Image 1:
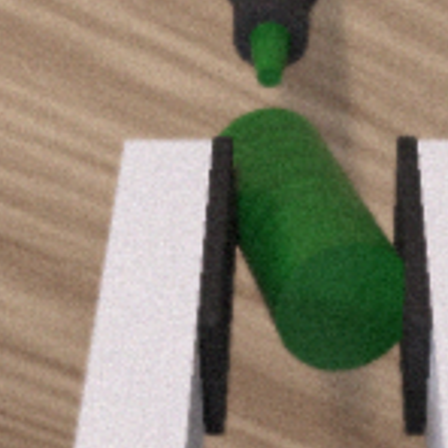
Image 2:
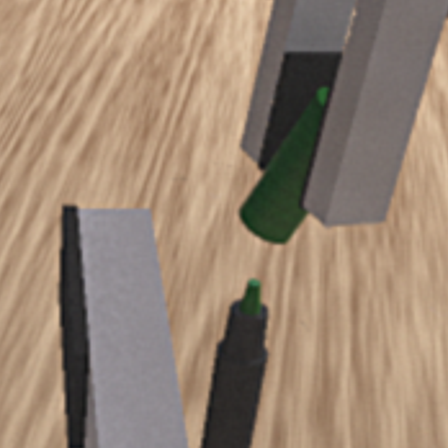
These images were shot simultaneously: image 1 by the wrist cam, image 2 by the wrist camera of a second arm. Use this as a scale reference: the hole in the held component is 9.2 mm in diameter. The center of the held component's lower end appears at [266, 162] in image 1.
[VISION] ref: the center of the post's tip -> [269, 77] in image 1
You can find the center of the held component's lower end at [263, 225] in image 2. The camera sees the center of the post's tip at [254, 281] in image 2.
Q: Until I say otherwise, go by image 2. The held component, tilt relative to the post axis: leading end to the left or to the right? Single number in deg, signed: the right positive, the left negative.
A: -21
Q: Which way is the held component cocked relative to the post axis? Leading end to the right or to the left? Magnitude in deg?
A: Left, 21°
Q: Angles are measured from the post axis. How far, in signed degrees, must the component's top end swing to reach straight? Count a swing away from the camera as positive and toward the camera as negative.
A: +3°
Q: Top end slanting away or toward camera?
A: toward
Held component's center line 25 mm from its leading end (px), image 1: [333, 285]
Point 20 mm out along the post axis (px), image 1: [264, 212]
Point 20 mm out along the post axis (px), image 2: [270, 192]
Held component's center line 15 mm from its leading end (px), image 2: [304, 166]
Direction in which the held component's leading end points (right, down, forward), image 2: [-0.38, 0.70, 0.60]
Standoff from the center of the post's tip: 13 mm
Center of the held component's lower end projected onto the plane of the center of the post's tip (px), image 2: [253, 282]
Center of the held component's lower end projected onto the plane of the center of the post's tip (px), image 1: [269, 79]
